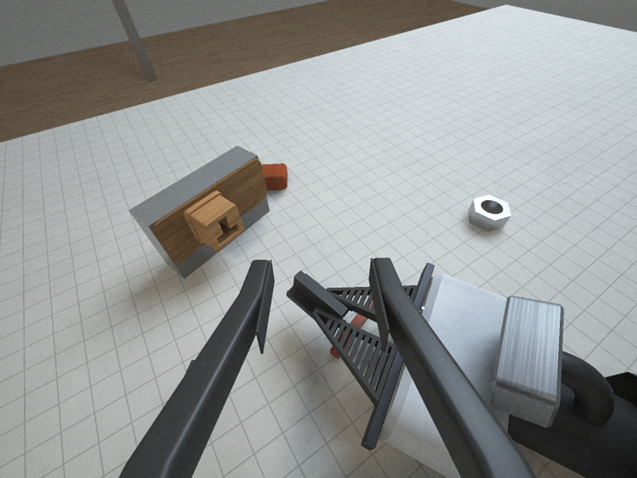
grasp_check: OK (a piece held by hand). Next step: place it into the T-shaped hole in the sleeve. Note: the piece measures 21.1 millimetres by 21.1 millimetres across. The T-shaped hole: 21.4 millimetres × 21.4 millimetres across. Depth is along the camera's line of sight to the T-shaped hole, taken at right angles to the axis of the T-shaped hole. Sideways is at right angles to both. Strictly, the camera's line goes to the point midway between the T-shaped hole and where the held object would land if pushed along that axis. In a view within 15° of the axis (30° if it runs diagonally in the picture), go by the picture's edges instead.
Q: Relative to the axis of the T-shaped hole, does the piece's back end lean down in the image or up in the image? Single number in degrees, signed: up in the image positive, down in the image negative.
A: -5.0

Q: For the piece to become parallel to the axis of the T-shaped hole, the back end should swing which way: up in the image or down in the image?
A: Up

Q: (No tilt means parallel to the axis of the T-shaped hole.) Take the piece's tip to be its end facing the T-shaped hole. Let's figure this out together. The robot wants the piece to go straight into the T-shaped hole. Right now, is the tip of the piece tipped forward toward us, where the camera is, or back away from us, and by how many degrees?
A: Forward toward us, 8.7 degrees.

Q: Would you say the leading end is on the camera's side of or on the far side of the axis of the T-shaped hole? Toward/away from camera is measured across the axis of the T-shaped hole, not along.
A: Far side

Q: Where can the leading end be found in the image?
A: (296, 280)

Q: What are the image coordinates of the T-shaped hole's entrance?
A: (226, 228)

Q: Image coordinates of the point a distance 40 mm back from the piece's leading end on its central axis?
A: (339, 315)

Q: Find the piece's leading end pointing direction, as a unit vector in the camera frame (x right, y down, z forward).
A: [-0.76, -0.58, 0.29]

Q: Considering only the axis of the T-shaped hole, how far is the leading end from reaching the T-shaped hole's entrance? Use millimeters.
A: 75.3 mm

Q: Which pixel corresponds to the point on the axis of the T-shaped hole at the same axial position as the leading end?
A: (295, 275)

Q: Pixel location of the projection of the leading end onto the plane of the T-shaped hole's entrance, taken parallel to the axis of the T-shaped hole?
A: (228, 233)

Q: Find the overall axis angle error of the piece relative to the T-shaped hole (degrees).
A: 10.0°
